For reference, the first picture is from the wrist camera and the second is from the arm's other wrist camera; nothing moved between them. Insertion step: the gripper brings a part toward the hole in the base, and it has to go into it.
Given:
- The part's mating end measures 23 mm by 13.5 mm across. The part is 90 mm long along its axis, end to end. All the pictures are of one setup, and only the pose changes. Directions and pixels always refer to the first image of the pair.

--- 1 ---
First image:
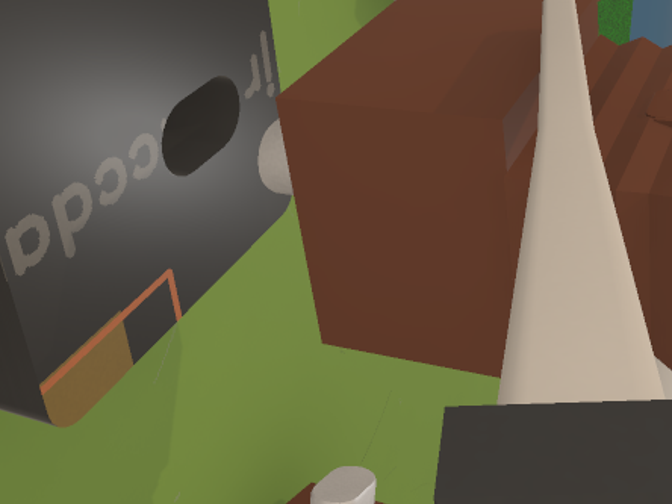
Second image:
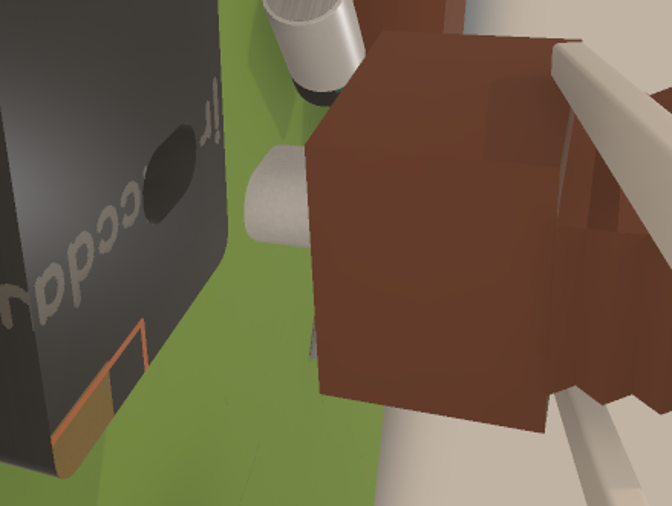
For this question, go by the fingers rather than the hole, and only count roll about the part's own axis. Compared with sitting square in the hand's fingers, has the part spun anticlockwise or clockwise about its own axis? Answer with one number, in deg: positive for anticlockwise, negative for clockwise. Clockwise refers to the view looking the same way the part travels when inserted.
0
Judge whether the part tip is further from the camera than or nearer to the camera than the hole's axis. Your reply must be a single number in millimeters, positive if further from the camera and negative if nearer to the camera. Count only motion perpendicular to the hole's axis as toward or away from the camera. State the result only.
+2.0
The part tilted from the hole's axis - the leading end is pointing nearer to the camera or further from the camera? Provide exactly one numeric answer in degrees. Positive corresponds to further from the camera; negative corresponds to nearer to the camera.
+2
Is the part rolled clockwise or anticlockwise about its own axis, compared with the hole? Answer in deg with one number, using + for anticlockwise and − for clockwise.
0
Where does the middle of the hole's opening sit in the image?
(203, 125)

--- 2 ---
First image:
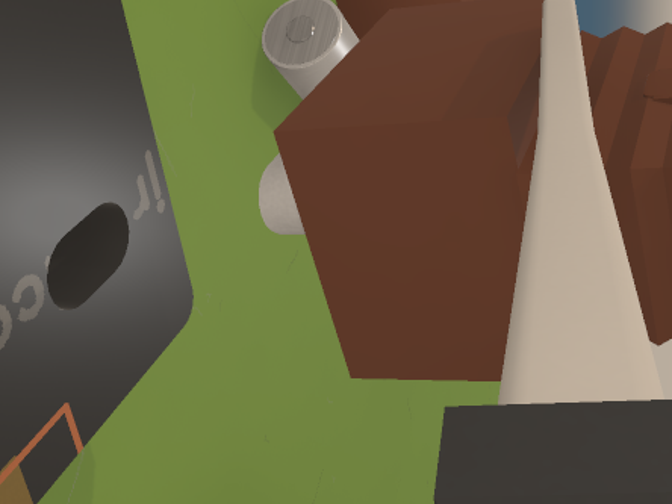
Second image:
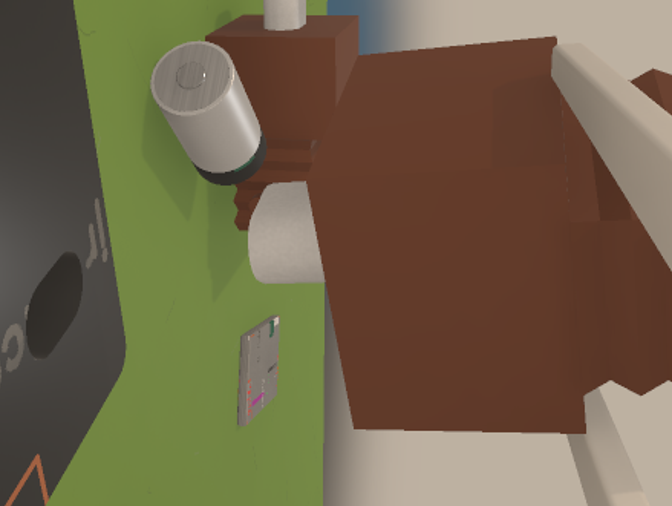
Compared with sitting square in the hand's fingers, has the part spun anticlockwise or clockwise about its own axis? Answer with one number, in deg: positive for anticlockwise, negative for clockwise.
0
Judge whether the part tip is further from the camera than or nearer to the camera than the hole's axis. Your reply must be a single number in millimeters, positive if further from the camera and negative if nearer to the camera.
0.0
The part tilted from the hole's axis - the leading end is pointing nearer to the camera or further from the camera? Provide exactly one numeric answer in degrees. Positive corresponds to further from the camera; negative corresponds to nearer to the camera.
+4
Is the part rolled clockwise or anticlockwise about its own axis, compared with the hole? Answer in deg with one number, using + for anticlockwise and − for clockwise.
0
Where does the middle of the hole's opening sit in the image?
(90, 254)

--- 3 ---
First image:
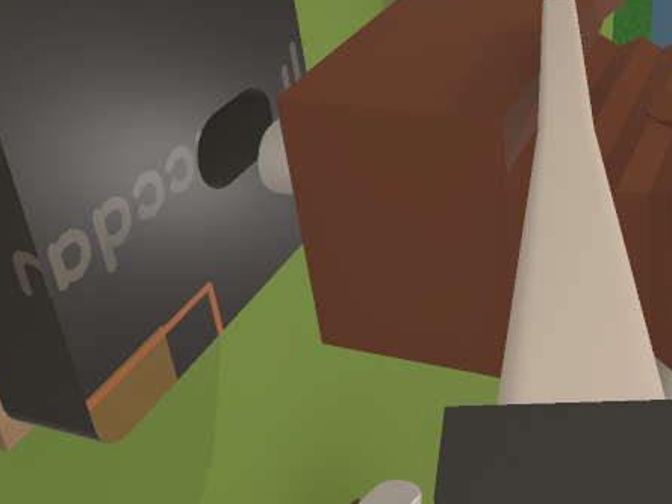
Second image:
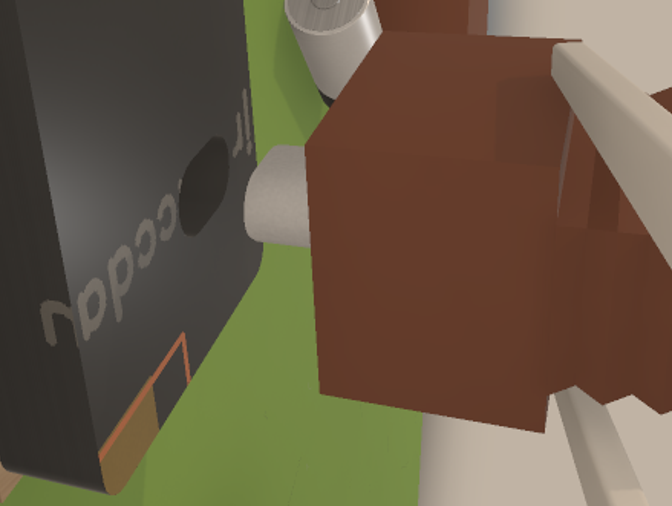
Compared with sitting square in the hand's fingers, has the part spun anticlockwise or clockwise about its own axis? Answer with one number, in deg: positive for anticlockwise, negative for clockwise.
0
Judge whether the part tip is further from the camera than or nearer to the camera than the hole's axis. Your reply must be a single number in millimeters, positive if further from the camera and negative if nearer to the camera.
0.0
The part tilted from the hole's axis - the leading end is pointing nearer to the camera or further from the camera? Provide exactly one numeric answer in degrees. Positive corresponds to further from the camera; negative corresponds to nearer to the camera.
0
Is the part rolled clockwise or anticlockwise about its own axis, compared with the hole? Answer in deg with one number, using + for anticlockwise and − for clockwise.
0
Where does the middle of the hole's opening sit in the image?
(237, 137)
